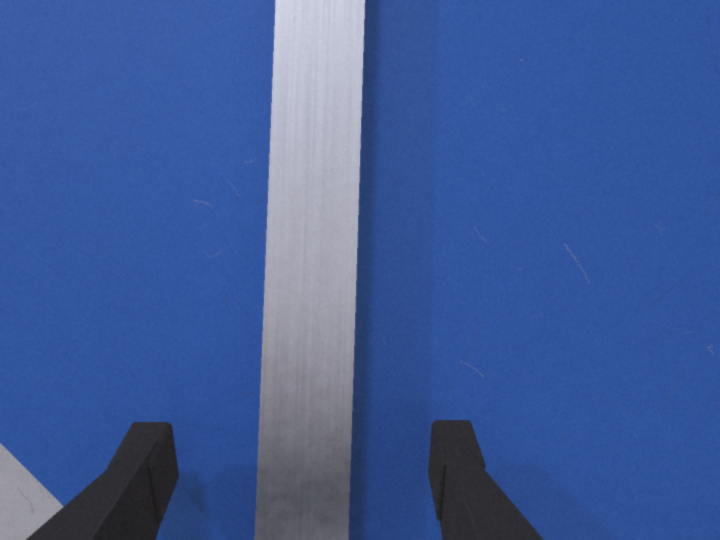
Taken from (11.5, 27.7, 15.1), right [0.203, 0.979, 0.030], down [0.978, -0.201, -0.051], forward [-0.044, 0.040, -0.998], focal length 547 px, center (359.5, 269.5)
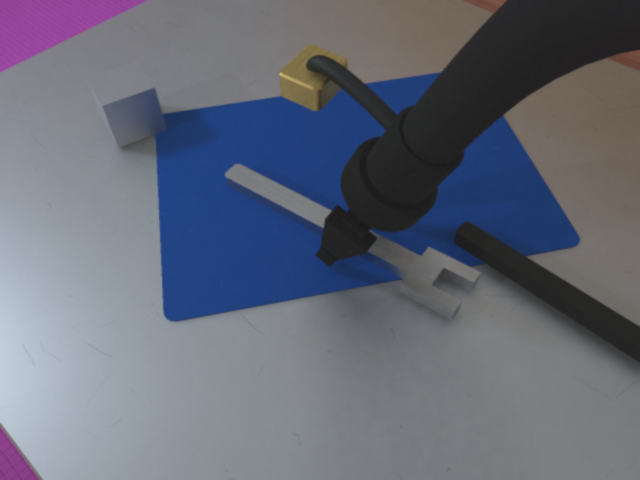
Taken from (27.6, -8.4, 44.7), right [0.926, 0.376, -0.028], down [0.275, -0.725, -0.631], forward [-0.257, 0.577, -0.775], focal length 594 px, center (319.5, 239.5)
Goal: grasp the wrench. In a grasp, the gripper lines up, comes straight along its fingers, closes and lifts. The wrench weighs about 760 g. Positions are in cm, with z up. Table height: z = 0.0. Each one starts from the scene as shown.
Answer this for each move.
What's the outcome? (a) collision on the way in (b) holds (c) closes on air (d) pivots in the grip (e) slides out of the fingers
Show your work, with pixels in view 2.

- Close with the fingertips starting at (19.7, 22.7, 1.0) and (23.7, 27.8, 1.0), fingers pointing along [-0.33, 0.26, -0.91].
Open fingertips: (381, 271) and (438, 243)
Their height above the table: 1.0 cm
Way in: clear.
The fingers overlap it by 0.7 cm from their tips.
They meet a corner or a slope.
That's too steep for friction to hold.
Answer: e

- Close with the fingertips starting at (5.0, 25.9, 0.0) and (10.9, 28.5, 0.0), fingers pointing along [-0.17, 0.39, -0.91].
Open fingertips: (253, 211) and (316, 209)
Their height above the table: 0.0 cm
Way in: a finger hits the wrench at (317, 211).
Answer: a

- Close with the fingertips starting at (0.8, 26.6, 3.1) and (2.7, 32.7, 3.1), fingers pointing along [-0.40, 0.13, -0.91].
Open fingertips: (214, 175) and (258, 141)
Their height above the table: 3.1 cm
Way in: clear.
Between the pads: nothing. They close 1.6 cm short of it.
Answer: c

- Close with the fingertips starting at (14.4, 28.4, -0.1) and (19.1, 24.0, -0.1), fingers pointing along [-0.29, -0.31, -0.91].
Open fingertips: (348, 220) and (379, 266)
Their height above the table: -0.1 cm
Way in: a finger hits the wrench at (396, 252).
Answer: a

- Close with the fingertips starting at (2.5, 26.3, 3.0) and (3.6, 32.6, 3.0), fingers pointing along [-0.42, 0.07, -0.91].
Open fingertips: (228, 182) and (266, 144)
Their height above the table: 3.0 cm
Way in: clear.
Between the pads: nothing. They close 1.5 cm short of it.
Answer: c

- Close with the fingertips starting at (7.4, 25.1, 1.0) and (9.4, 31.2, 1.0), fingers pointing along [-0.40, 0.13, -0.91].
Open fingertips: (270, 216) and (312, 180)
Their height above the table: 1.0 cm
Way in: clear.
The fingers overlap it by 0.7 cm from their tips.
Width at the pads: 2.3 cm
Once gripped, the pads press on it about 5° from head-on.
Weight: about 760 g
Center of mass: (348, 234)
That's more twist than the pads can resist.
Answer: d

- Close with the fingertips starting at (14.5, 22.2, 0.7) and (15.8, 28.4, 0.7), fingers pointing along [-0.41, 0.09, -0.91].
Open fingertips: (325, 261) and (361, 217)
Their height above the table: 0.7 cm
Way in: clear.
The fingers overlap it by 1.0 cm from their tips.
Width at the pads: 2.3 cm
Once gripped, the pads press on it head-on.
Weight: about 760 g
Center of mass: (348, 234)
The pads can hold that.
Answer: b

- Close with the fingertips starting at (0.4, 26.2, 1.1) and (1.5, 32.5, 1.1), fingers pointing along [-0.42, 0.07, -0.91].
Open fingertips: (212, 191) and (249, 154)
Their height above the table: 1.1 cm
Way in: clear.
The fingers overlap it by 0.7 cm from their tips.
Width at the pads: 2.2 cm
Once gripped, the pads press on it head-on.
Weight: about 760 g
Center of mass: (348, 234)
That's more twist than the pads can resist.
Answer: d
